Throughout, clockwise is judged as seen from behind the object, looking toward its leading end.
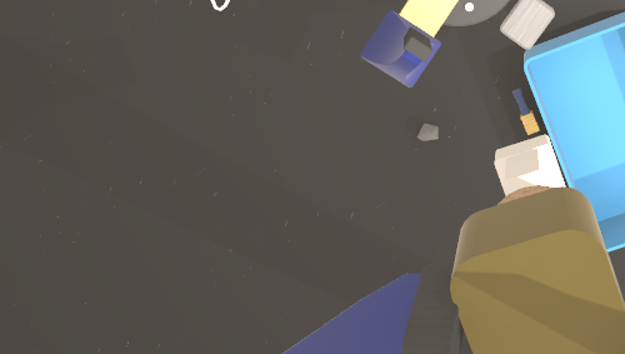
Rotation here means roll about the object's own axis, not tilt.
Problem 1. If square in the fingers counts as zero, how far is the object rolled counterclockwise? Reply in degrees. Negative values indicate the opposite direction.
19.9

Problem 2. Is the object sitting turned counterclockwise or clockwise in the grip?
counterclockwise

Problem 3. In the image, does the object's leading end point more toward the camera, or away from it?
away
